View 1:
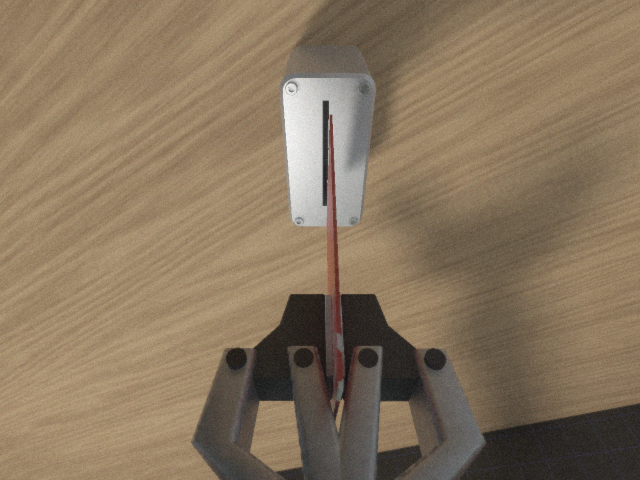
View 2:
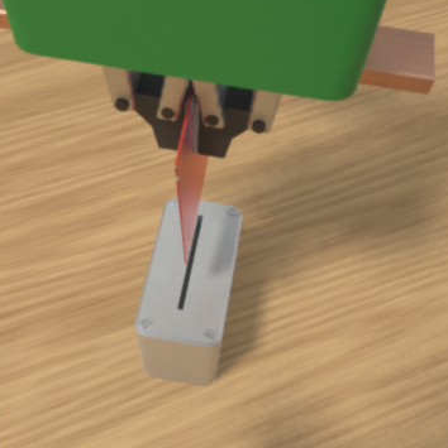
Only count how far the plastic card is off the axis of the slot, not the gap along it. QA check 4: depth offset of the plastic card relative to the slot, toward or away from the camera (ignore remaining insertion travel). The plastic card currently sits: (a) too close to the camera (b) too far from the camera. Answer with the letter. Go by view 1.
a

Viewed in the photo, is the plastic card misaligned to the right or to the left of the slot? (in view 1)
Right

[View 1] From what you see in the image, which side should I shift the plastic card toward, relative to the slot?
The left

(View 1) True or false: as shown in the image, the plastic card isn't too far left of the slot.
True

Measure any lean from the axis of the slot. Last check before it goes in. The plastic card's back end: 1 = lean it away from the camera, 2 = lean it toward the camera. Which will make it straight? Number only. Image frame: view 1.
2
